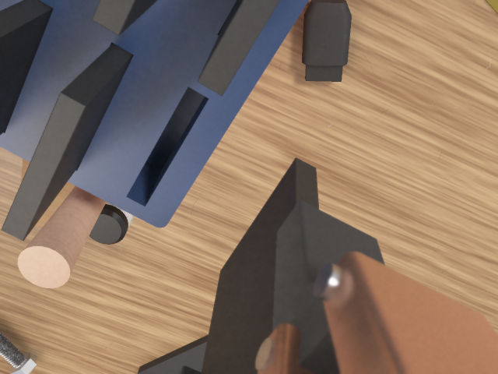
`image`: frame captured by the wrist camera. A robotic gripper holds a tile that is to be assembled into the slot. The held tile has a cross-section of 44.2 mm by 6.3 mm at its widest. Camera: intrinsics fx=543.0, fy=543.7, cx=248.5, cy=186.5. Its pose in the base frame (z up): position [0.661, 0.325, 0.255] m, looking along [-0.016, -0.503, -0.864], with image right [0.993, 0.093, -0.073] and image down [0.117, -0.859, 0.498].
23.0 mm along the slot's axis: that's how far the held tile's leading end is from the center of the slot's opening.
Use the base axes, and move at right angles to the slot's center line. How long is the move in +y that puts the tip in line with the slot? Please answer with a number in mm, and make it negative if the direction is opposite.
7.0
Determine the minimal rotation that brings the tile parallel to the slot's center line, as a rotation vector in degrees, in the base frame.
[0, 0, 0]
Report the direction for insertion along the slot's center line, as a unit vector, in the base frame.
[0.00, 0.00, -1.00]
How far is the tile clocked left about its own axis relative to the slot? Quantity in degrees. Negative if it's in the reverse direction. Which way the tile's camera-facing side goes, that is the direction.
2
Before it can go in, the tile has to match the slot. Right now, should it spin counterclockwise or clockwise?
clockwise
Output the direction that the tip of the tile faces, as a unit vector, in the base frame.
[0.00, 0.00, -1.00]
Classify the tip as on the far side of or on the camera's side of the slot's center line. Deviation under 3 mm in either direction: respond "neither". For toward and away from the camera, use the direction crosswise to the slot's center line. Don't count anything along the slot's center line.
neither
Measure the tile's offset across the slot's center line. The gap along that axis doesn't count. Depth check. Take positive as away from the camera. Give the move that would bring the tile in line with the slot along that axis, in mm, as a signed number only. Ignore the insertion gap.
-1.5
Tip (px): (265, 222)
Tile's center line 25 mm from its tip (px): (260, 279)
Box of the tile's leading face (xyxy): [220, 156, 316, 278]
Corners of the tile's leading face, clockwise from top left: (295, 156), (316, 167), (238, 278), (220, 270)
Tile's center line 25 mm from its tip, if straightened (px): (260, 279)
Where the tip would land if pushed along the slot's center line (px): (268, 182)
